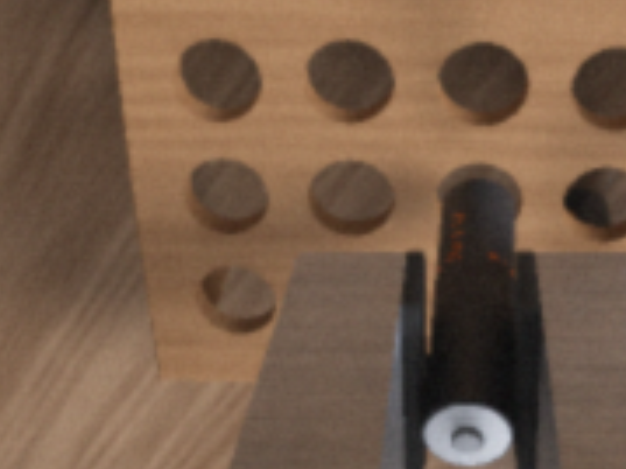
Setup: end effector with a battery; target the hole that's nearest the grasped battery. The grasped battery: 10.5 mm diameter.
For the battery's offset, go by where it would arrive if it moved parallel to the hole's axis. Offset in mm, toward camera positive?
3.3 mm
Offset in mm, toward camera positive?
3.3 mm
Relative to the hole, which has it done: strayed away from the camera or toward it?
toward
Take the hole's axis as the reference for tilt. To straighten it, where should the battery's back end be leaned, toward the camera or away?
It should be leaned toward the camera.
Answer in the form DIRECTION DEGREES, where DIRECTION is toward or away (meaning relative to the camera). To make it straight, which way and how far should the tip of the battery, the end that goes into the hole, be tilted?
away 5
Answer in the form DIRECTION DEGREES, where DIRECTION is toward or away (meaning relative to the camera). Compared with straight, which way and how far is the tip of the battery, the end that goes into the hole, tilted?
toward 5
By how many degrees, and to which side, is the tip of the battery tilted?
2° to the right
